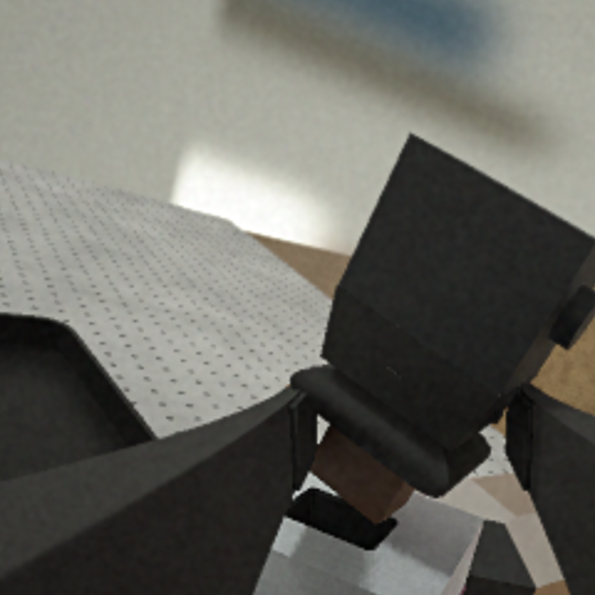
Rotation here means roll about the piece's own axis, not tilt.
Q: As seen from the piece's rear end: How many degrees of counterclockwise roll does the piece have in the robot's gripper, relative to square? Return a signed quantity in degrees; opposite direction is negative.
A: -28
